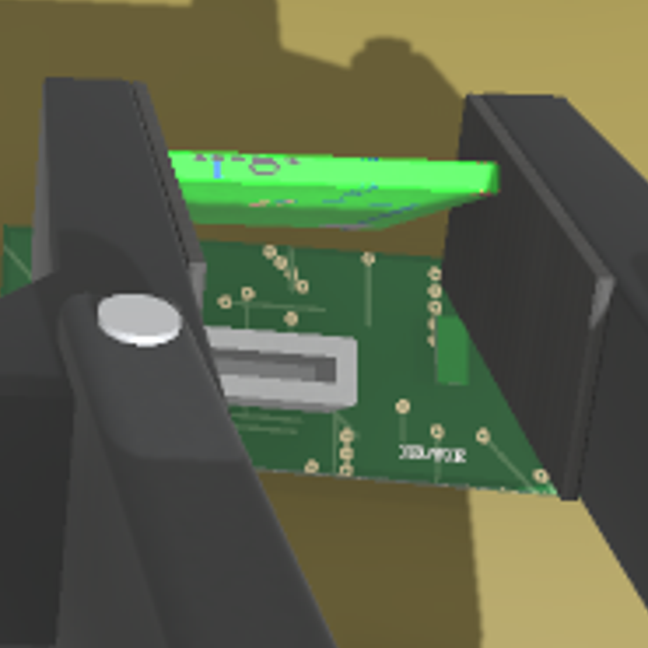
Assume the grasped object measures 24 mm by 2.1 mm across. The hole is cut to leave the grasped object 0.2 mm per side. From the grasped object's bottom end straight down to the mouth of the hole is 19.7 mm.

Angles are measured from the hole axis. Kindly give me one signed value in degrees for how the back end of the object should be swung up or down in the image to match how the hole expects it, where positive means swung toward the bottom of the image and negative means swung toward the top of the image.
-3°
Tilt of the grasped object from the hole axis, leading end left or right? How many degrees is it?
Left, 5 deg
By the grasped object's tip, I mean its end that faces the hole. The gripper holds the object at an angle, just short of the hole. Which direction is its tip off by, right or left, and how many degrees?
Left, 5 degrees
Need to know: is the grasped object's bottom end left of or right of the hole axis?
Right
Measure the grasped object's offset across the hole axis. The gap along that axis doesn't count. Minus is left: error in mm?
1.5 mm
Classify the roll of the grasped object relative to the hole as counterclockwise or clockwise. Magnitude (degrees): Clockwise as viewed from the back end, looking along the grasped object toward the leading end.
Counterclockwise, 3 deg
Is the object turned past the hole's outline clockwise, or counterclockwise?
counterclockwise
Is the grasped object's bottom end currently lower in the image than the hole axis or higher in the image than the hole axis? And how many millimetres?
Higher, 11.0 mm
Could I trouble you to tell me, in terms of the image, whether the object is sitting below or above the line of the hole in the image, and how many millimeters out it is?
Above, 11.0 mm
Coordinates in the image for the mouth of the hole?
(205, 359)
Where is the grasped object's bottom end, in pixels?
(238, 212)
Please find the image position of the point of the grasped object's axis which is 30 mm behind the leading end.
(323, 174)
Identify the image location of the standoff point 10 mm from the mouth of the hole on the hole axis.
(216, 351)
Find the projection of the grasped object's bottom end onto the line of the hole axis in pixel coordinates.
(229, 343)
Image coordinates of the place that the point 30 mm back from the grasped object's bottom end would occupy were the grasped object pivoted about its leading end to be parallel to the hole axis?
(288, 153)
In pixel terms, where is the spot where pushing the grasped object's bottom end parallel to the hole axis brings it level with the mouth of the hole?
(214, 242)
